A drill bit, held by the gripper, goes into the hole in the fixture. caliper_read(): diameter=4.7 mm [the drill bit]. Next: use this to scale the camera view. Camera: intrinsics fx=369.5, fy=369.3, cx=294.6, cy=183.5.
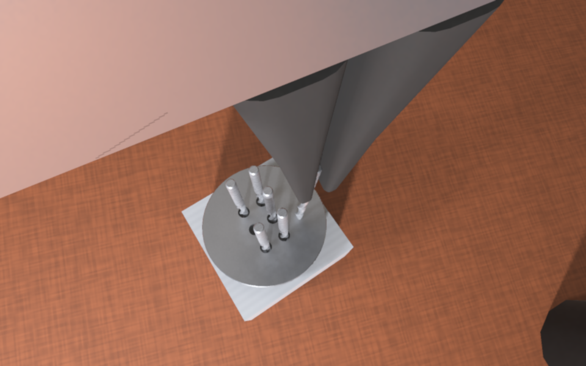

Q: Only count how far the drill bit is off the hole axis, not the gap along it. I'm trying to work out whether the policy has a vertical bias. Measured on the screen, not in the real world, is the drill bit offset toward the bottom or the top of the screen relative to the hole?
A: Top

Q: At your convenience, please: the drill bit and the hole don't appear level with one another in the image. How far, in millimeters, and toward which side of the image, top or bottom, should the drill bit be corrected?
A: Toward the bottom, 7.7 mm

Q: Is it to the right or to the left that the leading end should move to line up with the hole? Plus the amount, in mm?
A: left, 24.4 mm

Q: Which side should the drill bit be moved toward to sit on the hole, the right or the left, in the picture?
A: left

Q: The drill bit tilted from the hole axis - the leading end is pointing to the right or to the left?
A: left

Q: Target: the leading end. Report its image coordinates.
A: (298, 216)

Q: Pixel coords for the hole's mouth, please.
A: (254, 229)

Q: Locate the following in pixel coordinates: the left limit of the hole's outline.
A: (248, 229)

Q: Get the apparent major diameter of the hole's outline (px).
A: 12 px

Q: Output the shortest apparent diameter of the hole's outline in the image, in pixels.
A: 11 px

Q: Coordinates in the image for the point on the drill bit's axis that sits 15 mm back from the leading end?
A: (301, 207)

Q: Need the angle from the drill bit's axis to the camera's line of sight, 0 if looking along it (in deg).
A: 18.5°

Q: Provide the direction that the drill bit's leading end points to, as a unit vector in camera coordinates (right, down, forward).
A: [-0.10, 0.38, 0.92]

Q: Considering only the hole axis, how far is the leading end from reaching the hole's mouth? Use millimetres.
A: Unclear from nearly end-on: roughly 0 to 8 mm. A look from the side would help.

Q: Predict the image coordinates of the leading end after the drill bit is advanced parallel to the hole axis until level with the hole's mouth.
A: (298, 216)
